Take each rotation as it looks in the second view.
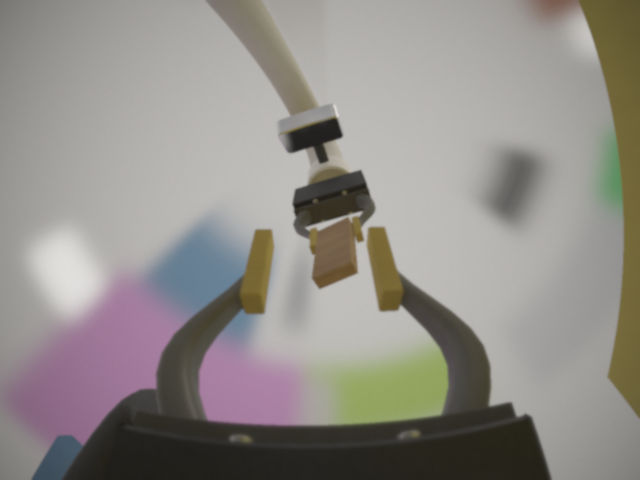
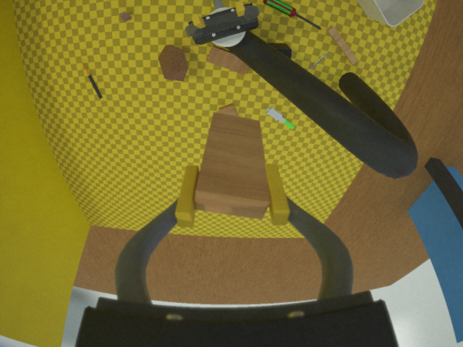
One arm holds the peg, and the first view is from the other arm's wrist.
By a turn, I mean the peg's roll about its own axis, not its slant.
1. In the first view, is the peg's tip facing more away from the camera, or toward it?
toward
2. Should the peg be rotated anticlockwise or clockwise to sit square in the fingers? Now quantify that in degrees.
anticlockwise, 12 deg
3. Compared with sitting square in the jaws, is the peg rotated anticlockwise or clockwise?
clockwise
